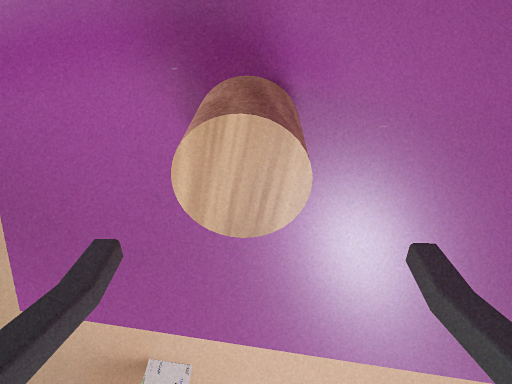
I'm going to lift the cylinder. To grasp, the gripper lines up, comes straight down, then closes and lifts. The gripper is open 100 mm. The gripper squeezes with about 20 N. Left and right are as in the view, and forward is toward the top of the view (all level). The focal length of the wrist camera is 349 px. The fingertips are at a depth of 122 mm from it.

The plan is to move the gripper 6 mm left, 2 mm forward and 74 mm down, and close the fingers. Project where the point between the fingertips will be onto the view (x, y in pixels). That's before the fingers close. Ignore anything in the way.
(253, 155)

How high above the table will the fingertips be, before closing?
38 mm

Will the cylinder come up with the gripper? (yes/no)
yes

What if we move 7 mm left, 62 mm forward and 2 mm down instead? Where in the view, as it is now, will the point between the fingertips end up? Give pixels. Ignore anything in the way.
(238, 64)

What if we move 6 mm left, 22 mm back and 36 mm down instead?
(250, 236)
